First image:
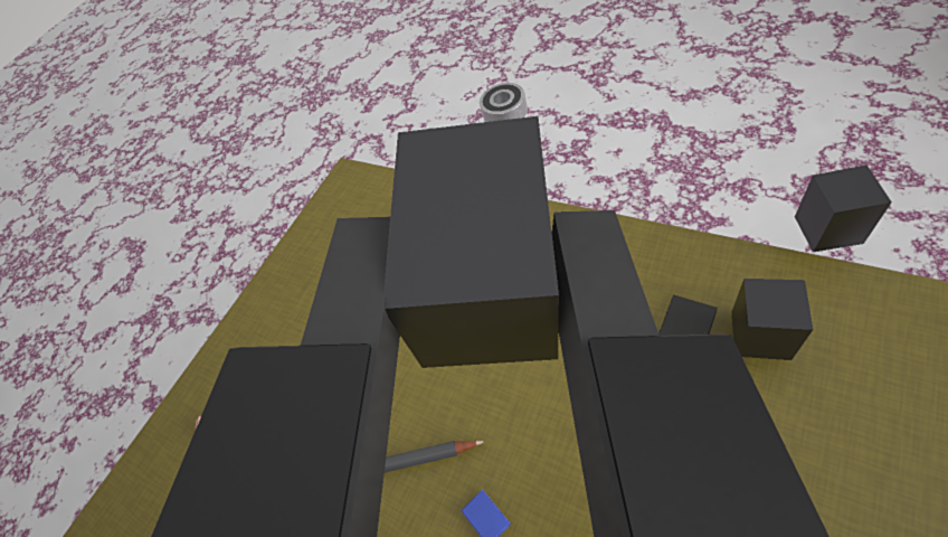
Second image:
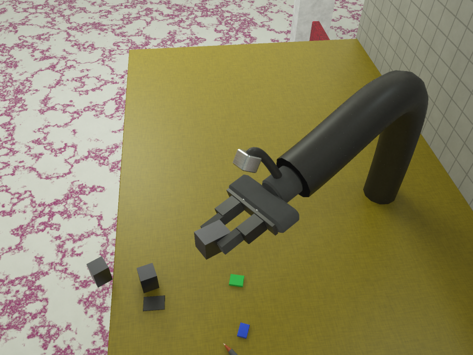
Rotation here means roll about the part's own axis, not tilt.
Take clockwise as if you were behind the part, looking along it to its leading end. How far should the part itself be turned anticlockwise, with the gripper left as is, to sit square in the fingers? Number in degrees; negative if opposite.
-7
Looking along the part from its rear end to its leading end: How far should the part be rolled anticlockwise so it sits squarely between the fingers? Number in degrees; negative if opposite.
-7
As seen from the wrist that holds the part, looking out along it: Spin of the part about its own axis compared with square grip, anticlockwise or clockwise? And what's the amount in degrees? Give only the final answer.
anticlockwise, 7°
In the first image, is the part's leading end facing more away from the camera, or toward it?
away
